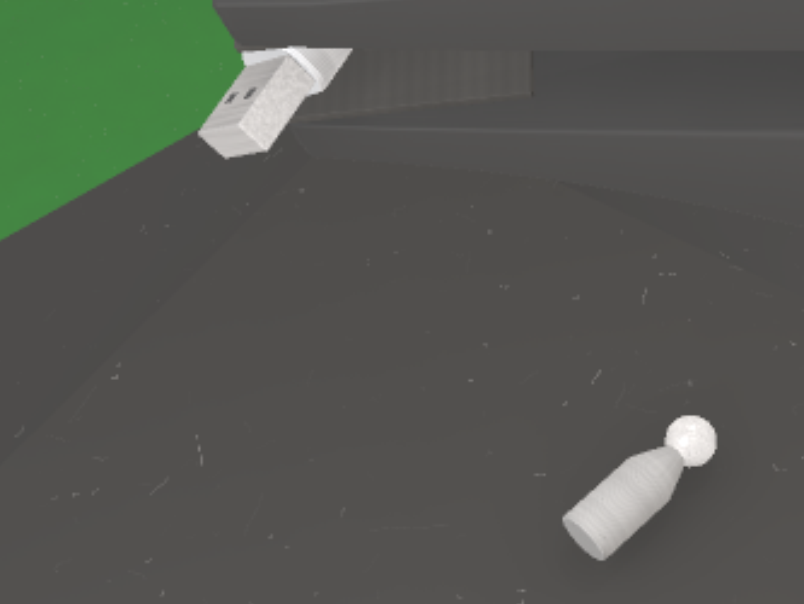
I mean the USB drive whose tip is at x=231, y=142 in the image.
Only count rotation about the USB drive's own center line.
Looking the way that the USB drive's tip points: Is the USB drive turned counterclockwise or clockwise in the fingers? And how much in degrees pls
31° clockwise
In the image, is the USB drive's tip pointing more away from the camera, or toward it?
Toward
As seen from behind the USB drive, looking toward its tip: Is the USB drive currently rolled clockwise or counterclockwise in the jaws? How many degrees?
31° clockwise
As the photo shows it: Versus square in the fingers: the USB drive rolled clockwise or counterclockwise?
Counterclockwise
